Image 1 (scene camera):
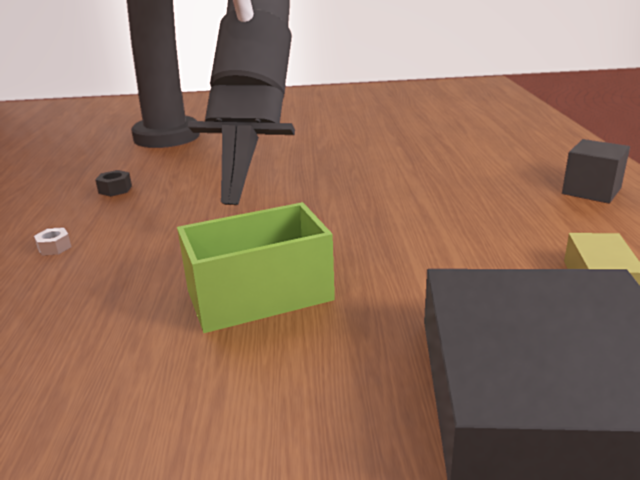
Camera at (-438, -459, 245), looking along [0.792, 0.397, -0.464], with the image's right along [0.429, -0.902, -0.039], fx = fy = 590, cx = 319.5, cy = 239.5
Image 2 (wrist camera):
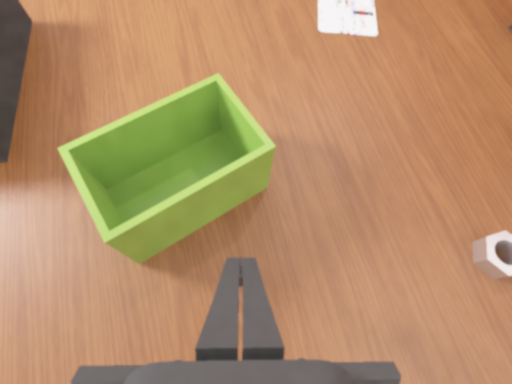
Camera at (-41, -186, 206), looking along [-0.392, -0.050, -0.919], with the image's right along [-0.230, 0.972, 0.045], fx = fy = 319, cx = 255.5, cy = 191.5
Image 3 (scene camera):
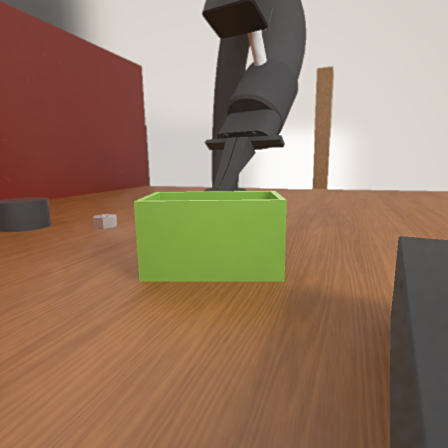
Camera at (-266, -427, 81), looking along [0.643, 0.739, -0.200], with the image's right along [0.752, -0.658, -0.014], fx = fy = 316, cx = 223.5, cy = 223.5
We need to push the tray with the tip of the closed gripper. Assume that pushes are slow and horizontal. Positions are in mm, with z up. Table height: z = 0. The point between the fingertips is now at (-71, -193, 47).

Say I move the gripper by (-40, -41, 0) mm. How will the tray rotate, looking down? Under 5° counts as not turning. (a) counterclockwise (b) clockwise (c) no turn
c

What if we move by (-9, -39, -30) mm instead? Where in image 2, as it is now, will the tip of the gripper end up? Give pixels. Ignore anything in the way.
(181, 241)

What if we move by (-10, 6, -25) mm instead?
(254, 254)

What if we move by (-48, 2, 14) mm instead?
(268, 164)

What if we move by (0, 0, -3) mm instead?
(241, 261)

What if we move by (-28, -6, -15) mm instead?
(242, 214)

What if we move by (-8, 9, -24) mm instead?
(259, 258)

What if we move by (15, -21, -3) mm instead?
(191, 281)
